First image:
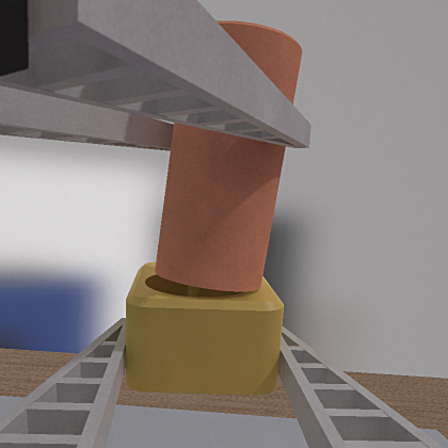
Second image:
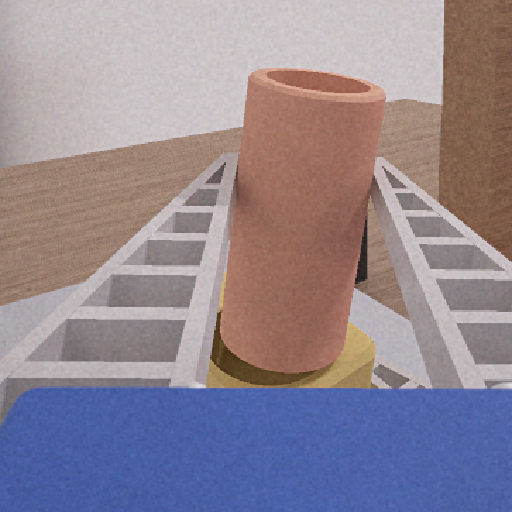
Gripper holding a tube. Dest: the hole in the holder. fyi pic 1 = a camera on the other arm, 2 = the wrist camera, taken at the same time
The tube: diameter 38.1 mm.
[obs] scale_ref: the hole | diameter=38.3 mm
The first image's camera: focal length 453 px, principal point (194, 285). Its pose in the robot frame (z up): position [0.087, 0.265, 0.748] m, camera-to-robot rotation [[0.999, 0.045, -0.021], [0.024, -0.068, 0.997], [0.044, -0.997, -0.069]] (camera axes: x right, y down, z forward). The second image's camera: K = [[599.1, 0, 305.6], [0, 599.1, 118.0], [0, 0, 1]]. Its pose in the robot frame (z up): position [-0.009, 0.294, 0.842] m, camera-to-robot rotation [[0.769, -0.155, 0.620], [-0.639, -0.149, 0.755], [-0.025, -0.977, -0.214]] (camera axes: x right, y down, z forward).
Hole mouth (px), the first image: (197, 282)
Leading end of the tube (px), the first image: (207, 278)
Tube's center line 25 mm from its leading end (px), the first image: (218, 208)
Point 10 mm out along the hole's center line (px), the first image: (198, 255)
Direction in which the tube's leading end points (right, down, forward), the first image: [-0.14, 0.97, 0.19]
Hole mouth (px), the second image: (267, 337)
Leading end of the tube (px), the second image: (282, 331)
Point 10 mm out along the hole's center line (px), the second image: (270, 310)
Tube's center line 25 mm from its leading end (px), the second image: (293, 257)
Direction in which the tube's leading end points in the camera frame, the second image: [-0.13, 0.96, 0.24]
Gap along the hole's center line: 0.24 cm
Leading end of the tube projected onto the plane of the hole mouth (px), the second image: (282, 338)
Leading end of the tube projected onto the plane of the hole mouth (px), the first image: (207, 284)
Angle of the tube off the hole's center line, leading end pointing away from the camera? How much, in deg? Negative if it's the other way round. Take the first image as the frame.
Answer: -4
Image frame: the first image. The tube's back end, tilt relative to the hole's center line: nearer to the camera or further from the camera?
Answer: Further
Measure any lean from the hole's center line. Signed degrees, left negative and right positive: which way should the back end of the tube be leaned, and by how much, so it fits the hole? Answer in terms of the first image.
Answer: -6°
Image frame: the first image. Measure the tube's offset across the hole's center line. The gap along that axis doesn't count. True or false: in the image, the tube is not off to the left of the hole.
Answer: True
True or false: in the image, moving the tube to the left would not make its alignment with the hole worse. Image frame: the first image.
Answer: True
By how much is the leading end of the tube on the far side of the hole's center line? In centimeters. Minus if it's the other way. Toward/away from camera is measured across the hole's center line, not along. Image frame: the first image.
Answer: -0.27
